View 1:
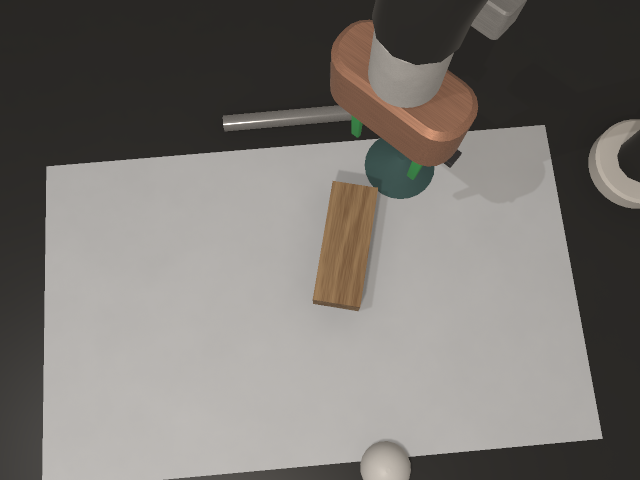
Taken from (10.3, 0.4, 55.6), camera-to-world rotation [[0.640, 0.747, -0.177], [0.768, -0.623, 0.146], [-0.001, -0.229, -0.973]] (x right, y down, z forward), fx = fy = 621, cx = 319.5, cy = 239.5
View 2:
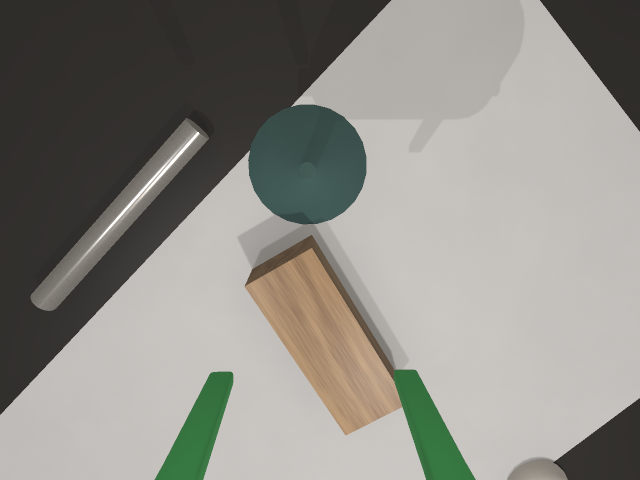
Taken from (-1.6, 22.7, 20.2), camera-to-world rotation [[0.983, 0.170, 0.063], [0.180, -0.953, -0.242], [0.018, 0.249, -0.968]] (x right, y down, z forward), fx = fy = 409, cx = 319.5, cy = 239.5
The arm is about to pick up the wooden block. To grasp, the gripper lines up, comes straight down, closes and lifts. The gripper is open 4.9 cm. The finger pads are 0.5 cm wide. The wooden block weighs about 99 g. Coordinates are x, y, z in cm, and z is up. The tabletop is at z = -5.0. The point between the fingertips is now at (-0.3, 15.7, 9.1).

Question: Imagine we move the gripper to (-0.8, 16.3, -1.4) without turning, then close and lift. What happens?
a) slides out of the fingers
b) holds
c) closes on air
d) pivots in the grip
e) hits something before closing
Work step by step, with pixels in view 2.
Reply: Open fingertips: (261, 257) and (350, 256)
Their height above the table: 3.6 cm
Way in: clear.
Between the pads: nothing. They close 0.5 cm short of it.
Answer: c
